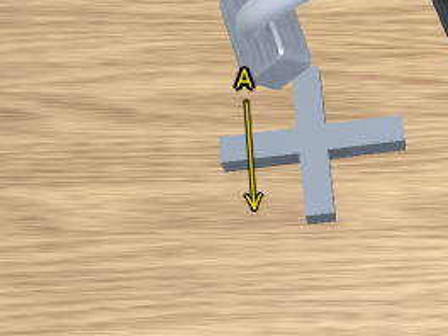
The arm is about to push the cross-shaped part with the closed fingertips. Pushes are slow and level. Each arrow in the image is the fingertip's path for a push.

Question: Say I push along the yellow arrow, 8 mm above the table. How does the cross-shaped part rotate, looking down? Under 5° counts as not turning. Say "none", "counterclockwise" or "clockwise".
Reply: counterclockwise
